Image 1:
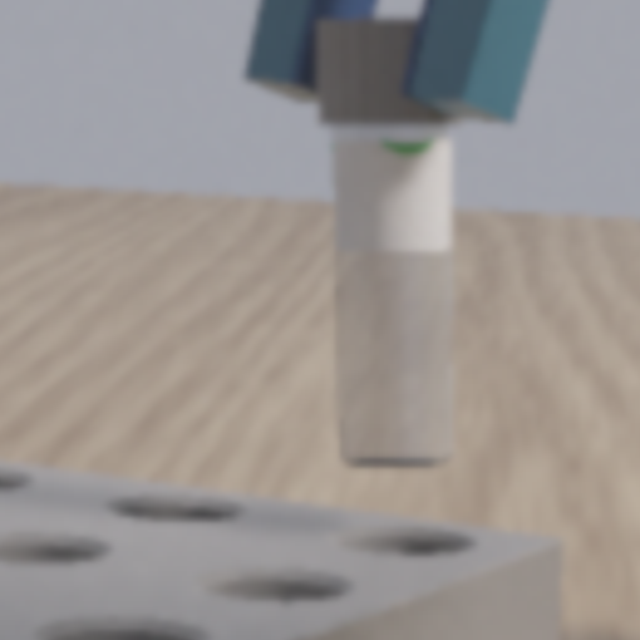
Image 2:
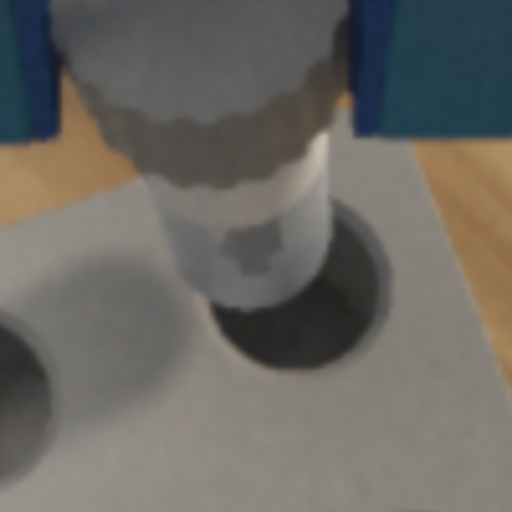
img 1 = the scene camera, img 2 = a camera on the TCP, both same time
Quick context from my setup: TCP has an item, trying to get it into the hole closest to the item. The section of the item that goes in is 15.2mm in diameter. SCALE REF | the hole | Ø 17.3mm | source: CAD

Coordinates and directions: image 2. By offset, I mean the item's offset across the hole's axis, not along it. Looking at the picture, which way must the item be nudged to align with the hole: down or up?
Down
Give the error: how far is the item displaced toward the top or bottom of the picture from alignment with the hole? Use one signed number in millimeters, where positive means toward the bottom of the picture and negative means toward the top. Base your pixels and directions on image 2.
-2.7 mm
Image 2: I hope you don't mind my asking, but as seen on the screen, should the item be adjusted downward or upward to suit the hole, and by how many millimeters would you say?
Downward, 2.7 mm
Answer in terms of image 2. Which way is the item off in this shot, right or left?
It's off to the left.
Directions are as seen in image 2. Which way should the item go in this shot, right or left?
It should go right.
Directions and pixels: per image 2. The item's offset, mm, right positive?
-4.6 mm
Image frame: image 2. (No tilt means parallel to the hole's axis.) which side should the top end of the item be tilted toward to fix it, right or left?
right
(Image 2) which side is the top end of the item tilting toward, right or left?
left
